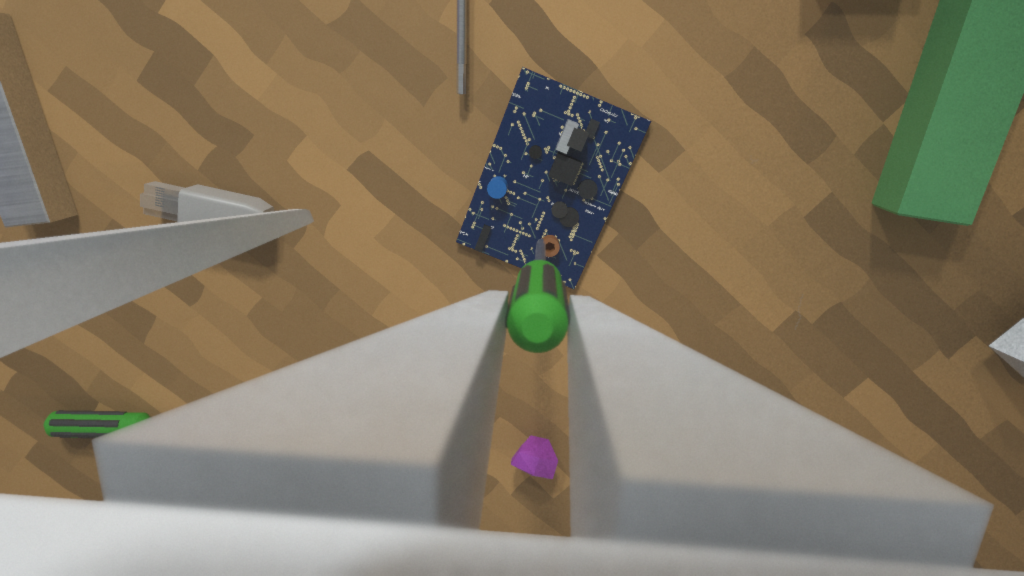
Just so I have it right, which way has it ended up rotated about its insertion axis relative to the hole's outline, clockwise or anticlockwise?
Anticlockwise
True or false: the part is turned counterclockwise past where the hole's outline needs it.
True
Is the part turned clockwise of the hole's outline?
No.
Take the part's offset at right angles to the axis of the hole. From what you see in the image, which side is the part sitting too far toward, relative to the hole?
The left
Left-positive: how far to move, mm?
-3.2 mm
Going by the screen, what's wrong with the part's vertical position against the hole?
It's high
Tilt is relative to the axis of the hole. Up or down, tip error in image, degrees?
Down 7°
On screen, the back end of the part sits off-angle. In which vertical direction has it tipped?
Up
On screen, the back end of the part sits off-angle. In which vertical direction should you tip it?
Down
